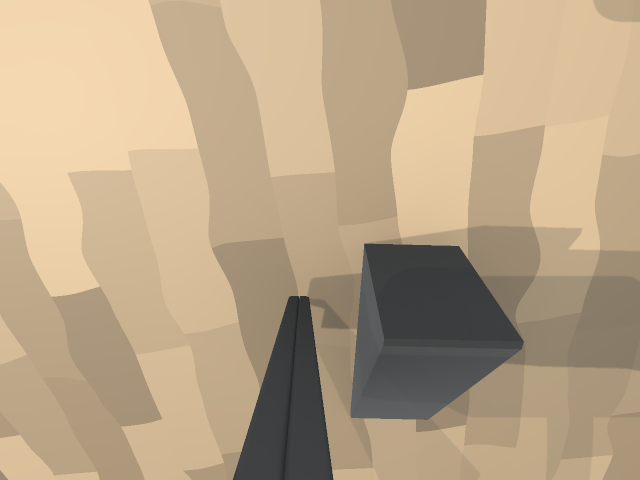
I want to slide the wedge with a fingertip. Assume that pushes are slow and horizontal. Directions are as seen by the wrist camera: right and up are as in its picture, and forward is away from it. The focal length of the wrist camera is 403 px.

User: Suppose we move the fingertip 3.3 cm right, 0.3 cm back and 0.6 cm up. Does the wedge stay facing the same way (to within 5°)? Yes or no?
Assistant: No
